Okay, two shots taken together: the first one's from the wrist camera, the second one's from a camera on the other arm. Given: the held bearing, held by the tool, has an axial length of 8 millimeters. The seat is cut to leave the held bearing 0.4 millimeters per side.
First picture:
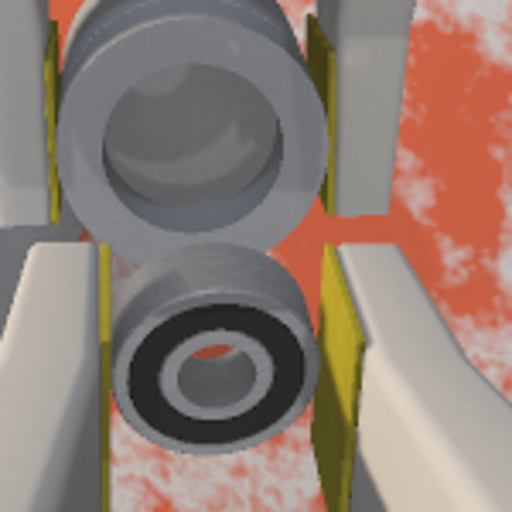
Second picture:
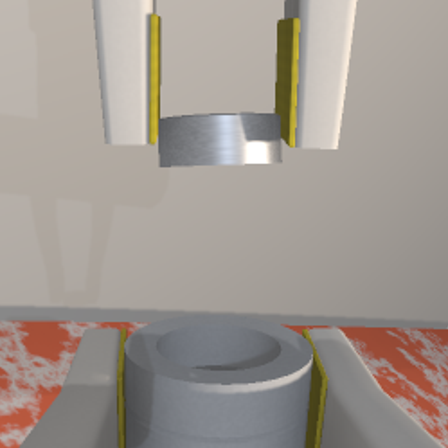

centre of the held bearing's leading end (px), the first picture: [207, 328]
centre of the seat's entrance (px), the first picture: [192, 150]
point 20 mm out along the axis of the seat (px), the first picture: [202, 217]
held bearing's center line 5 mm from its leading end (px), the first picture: [213, 357]
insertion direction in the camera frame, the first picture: [-0.02, -0.47, 0.88]
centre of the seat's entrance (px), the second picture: [218, 345]
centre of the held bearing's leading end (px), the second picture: [220, 164]
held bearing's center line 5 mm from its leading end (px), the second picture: [219, 135]
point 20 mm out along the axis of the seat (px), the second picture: [222, 232]
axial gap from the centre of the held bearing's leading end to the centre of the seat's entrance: 30.1 mm
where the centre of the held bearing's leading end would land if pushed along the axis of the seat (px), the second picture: [216, 329]
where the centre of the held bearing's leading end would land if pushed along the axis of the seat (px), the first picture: [192, 211]

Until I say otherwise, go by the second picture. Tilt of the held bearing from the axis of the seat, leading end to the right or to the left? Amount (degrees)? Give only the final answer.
right, 4 degrees

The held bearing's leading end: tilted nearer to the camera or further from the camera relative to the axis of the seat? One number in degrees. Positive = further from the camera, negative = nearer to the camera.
-8

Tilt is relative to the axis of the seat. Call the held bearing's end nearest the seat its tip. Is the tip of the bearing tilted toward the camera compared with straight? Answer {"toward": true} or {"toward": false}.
{"toward": true}

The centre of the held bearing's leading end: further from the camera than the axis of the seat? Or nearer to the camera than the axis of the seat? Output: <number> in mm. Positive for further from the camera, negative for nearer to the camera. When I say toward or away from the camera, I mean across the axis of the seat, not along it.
7.9
